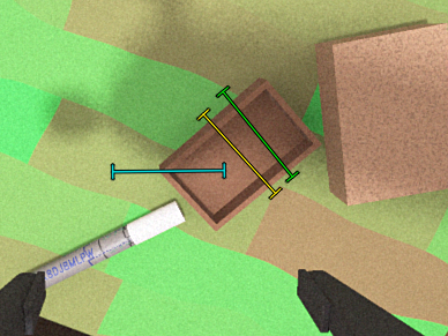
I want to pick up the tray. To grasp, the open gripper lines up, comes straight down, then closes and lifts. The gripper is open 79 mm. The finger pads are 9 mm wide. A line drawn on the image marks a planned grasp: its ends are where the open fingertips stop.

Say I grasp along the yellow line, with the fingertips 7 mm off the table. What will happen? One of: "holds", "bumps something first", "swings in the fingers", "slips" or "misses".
holds
